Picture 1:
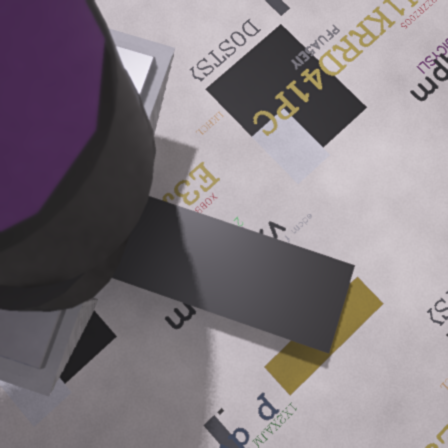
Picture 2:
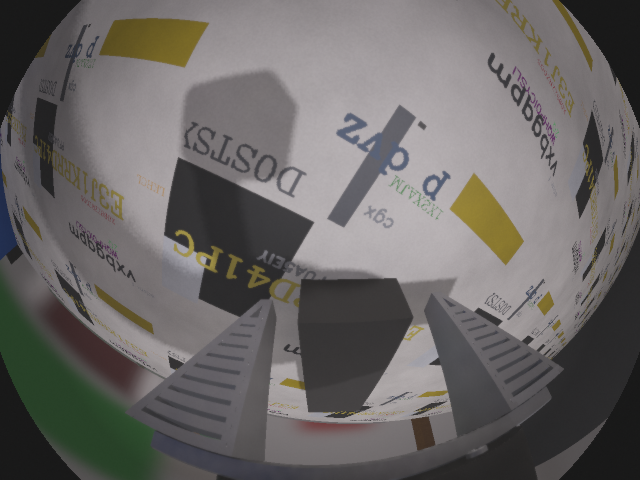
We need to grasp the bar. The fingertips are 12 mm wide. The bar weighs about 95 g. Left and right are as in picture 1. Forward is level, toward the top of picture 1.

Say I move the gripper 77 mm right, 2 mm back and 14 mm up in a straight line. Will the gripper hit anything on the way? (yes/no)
yes
